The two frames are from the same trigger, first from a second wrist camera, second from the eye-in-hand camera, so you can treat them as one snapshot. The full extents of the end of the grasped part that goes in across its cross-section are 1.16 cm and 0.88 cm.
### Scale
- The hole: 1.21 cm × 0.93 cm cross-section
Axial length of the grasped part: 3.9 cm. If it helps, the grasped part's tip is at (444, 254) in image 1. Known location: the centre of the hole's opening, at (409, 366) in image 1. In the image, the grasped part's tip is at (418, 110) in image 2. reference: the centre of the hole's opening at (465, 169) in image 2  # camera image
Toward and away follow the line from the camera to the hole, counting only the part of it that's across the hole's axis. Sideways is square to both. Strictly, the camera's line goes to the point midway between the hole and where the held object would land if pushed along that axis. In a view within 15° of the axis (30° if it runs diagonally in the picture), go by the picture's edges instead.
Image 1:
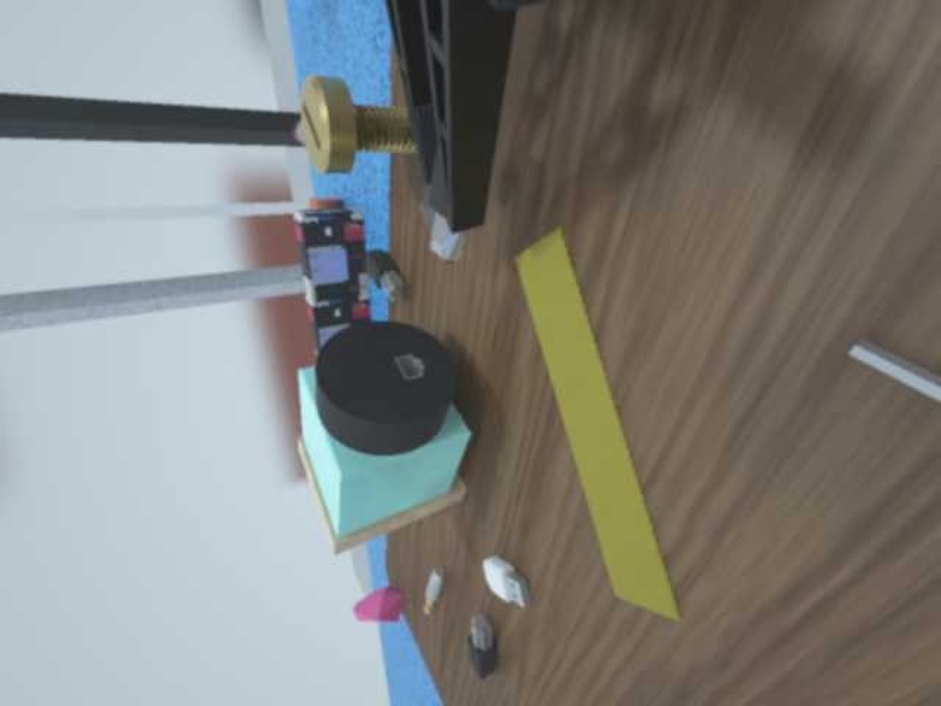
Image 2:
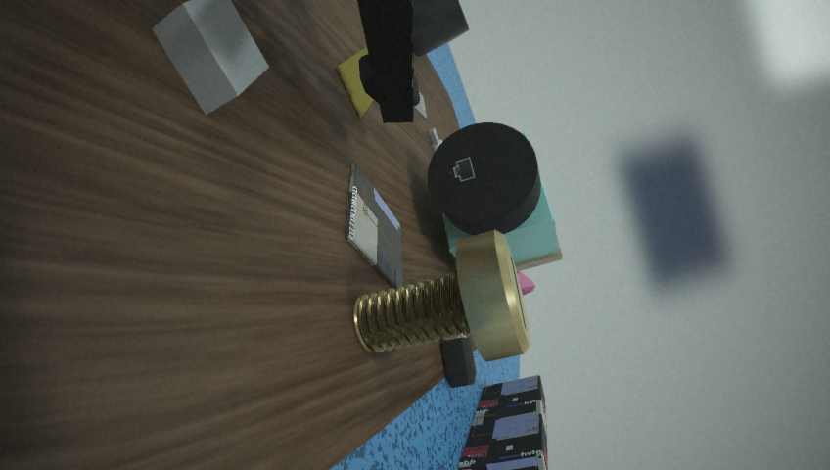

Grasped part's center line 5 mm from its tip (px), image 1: (446, 240)
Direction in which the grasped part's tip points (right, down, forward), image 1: [-0.22, 0.82, 0.53]
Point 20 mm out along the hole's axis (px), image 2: (455, 150)
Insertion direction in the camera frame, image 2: [0.35, 0.34, 0.87]
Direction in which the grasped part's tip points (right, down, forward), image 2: [0.41, 0.15, 0.90]
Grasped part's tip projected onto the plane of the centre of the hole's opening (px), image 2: (455, 172)
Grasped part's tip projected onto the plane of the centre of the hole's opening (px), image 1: (420, 364)
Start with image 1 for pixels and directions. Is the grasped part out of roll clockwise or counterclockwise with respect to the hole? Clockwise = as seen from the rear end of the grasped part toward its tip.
Clockwise
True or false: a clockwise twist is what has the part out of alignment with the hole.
True
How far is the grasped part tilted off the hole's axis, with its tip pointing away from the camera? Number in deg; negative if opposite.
-11
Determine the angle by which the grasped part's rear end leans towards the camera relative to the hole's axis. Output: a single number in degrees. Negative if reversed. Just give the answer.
-11
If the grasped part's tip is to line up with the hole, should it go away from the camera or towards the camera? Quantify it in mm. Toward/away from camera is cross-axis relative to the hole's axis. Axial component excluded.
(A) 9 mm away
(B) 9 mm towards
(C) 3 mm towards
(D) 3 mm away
C
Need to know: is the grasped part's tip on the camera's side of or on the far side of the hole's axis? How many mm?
3 mm to the far side
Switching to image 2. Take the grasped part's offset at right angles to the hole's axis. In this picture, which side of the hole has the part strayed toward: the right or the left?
It has strayed toward the left.
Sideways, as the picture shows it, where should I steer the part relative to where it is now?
Further right
